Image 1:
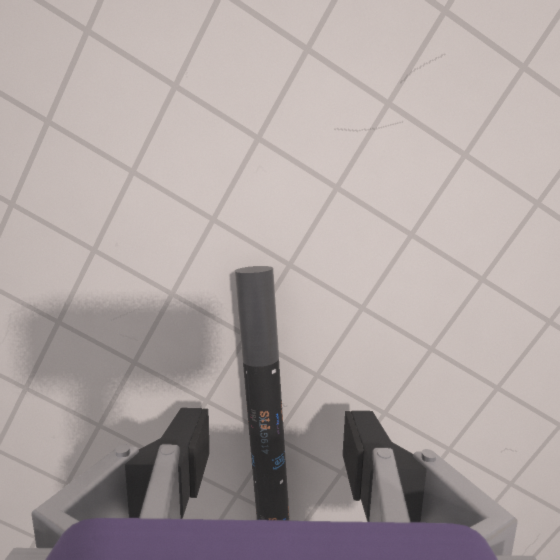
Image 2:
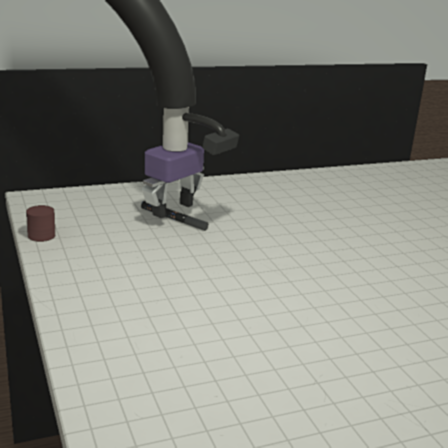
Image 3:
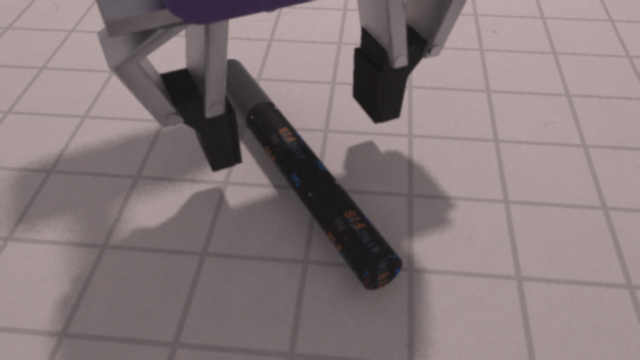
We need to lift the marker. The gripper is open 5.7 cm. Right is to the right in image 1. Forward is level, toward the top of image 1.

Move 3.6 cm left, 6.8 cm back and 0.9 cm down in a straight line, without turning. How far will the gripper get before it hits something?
About 5.4 cm
